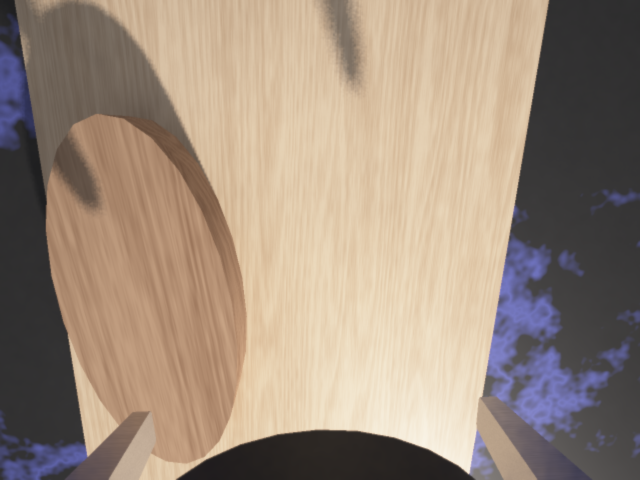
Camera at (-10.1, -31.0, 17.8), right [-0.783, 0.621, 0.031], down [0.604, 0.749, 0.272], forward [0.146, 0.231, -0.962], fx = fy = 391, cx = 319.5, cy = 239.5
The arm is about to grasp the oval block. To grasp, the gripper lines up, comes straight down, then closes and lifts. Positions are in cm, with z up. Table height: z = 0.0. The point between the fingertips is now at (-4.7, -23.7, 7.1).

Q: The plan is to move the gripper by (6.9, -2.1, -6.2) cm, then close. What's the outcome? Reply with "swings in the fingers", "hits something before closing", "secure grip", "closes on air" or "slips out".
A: secure grip

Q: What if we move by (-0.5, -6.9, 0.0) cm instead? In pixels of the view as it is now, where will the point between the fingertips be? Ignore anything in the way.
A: (179, 252)

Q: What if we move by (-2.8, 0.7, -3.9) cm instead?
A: (378, 327)

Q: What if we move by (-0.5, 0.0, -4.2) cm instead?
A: (324, 341)
